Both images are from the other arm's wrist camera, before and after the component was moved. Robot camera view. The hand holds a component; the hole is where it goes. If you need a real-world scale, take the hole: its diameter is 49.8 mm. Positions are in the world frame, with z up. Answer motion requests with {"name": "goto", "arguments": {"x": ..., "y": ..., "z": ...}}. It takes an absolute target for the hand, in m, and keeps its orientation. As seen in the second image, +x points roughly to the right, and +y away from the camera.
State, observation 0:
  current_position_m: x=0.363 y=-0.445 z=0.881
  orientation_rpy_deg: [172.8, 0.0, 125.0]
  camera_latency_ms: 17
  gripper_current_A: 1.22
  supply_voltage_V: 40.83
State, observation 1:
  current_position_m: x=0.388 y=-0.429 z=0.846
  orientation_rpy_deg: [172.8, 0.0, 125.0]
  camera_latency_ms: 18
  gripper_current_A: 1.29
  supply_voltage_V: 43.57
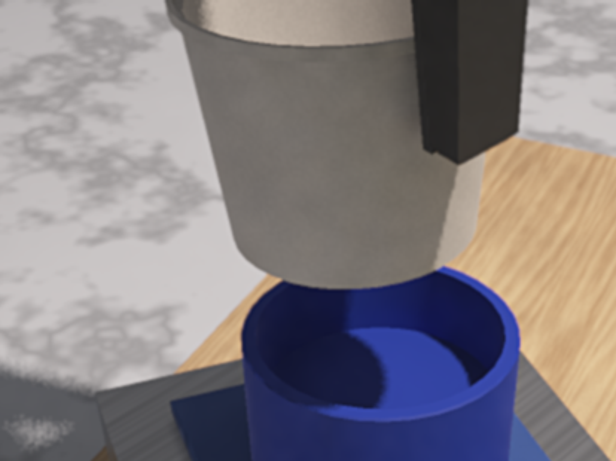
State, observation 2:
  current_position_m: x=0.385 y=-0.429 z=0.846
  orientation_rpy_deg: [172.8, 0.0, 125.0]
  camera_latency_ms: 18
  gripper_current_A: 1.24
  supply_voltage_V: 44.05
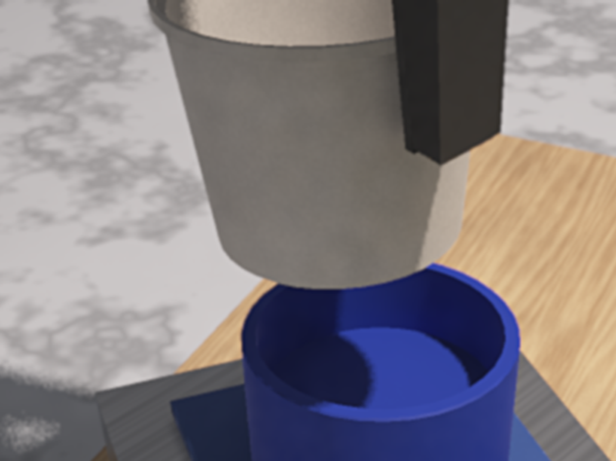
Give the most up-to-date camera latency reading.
18 ms

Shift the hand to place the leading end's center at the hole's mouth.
{"name": "goto", "arguments": {"x": 0.393, "y": -0.427, "z": 0.821}}
